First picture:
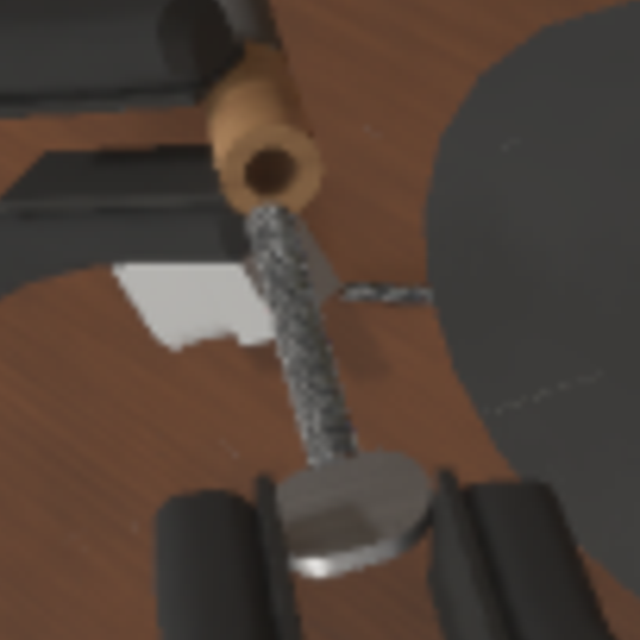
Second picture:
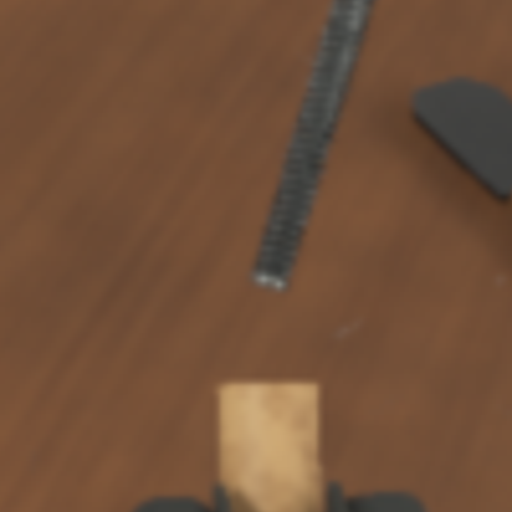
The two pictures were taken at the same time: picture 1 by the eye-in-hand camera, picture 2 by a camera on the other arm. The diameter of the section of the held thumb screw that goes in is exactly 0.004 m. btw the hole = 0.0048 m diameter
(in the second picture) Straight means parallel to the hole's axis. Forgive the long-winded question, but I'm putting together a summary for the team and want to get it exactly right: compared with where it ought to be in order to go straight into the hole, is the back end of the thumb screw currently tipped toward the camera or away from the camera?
Away
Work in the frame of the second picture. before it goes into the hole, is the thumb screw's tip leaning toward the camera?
yes
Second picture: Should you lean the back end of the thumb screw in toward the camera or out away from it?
toward
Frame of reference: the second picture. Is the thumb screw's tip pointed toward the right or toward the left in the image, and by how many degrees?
Toward the left, 18°
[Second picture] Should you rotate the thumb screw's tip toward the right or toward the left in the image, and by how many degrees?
Toward the right, 18°
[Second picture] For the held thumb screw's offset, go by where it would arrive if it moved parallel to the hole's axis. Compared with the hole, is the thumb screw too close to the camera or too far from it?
Too close
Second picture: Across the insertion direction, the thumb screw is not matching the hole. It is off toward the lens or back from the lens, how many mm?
Toward the lens, 1.1 mm.
